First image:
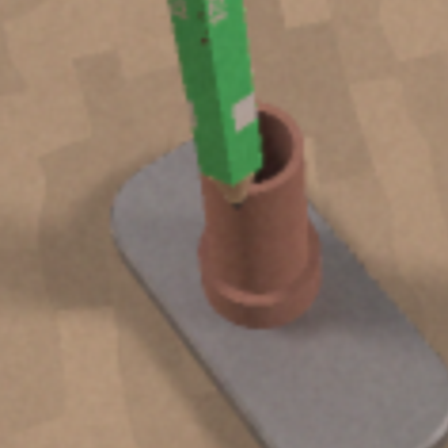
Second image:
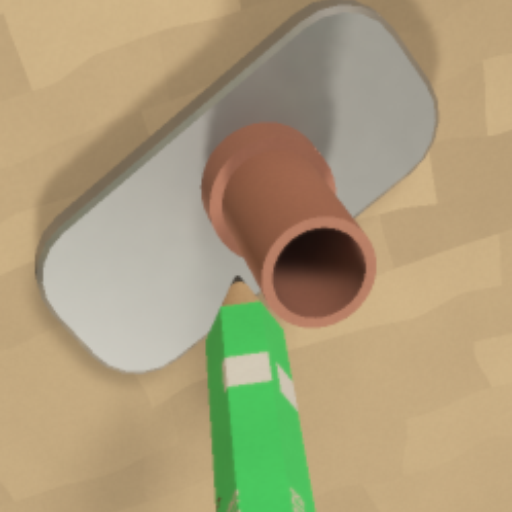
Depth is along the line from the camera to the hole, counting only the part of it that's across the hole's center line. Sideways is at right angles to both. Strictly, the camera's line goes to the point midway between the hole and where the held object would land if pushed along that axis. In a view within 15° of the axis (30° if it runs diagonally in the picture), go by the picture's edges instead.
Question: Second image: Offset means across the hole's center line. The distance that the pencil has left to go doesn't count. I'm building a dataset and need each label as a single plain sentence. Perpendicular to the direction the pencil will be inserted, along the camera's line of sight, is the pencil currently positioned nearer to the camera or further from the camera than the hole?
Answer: It is positioned nearer to the camera.

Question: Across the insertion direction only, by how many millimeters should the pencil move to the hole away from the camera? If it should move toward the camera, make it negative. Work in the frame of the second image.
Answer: +7.1 mm

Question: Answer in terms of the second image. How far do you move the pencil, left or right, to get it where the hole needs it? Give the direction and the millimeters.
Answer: 10.3 mm right

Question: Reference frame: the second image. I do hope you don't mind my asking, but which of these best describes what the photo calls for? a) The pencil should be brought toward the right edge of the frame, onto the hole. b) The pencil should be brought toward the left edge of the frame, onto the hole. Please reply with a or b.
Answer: a

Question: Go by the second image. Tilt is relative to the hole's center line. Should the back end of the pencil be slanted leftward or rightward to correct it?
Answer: It should be slanted rightward.

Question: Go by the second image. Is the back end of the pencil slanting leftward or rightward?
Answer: It slants leftward.
